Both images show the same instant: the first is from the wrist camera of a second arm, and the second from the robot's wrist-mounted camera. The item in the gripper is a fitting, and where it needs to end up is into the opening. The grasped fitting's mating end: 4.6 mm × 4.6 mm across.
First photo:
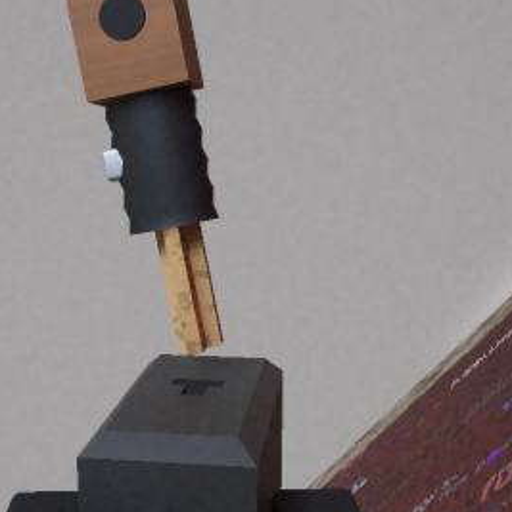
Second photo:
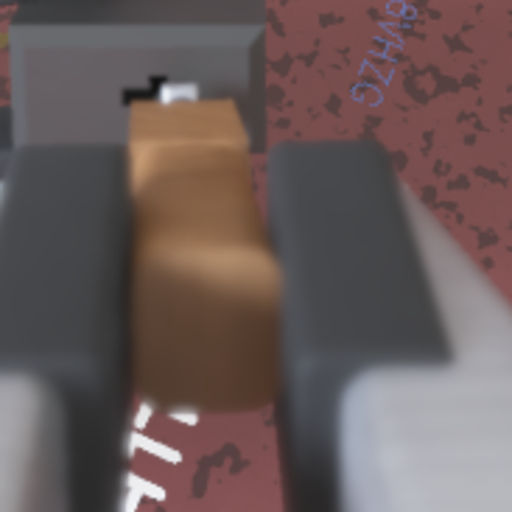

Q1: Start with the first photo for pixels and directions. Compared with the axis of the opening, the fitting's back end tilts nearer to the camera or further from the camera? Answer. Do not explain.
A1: further
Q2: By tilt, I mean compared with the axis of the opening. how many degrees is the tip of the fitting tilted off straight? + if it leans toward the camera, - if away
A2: +6°
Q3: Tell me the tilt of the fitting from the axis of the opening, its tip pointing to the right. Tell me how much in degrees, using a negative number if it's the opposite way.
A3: 11
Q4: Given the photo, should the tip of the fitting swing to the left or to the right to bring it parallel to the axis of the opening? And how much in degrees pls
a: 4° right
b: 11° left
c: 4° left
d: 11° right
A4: b
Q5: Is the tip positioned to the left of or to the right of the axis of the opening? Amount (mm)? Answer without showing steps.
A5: 0 mm
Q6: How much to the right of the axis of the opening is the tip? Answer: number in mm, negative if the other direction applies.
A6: 0
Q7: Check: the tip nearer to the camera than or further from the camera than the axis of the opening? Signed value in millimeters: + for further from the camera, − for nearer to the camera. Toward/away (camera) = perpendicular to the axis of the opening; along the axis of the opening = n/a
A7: 4
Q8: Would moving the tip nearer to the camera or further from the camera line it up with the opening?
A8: nearer
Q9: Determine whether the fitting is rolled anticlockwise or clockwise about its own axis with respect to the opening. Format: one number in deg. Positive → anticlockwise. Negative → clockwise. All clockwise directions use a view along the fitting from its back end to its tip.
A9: 0
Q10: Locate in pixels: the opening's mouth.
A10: (195, 387)
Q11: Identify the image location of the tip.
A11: (199, 350)
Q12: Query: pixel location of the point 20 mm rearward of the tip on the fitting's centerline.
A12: (160, 158)
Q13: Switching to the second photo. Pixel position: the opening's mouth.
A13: (145, 97)
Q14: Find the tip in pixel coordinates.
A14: (175, 105)
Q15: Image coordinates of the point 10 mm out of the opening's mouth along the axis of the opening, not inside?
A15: (138, 132)
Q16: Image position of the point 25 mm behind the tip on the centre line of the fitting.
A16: (182, 152)
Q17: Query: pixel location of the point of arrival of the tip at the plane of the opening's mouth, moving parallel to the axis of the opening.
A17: (176, 95)
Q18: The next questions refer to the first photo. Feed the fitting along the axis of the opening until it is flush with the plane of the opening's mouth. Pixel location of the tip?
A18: (199, 377)
